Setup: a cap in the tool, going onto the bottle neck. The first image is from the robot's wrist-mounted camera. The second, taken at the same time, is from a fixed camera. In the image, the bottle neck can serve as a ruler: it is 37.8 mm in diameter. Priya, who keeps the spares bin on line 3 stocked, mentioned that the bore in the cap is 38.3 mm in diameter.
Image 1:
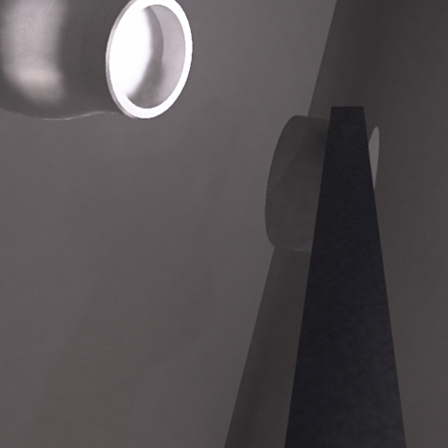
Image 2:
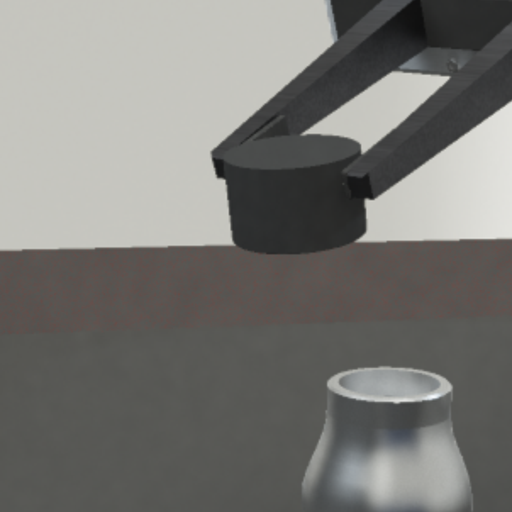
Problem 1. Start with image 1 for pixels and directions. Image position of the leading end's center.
(287, 180)
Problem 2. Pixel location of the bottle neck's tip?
(154, 57)
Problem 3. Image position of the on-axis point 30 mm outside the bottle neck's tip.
(245, 77)
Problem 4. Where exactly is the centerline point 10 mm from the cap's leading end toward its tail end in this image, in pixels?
(318, 185)
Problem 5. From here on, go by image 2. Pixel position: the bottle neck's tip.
(389, 382)
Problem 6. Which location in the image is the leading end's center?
(299, 234)
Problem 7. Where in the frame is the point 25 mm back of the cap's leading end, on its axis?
(292, 152)
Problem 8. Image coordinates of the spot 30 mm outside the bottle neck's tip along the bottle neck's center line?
(391, 284)
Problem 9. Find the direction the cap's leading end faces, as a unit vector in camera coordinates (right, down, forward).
[0.06, 0.89, 0.44]
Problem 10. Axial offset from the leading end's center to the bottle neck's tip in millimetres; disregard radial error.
41 mm
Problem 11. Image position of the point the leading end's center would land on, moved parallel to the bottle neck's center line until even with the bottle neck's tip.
(299, 364)
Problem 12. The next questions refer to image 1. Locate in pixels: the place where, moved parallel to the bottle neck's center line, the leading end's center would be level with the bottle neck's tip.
(175, 150)
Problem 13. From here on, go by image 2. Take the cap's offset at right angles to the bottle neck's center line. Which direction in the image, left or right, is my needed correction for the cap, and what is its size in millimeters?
Right, 28 mm
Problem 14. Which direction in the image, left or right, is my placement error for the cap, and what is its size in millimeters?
Left, 28 mm
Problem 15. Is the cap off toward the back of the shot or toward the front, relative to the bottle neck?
Toward the back
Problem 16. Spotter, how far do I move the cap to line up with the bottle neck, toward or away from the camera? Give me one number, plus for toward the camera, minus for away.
+20 mm
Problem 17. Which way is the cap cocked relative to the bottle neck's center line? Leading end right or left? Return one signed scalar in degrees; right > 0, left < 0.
5
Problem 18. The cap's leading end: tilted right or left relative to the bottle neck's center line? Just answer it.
Right
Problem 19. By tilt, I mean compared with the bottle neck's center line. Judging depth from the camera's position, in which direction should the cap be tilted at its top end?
Away from the camera's position
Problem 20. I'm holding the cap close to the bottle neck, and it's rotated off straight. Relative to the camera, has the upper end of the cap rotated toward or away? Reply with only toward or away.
toward
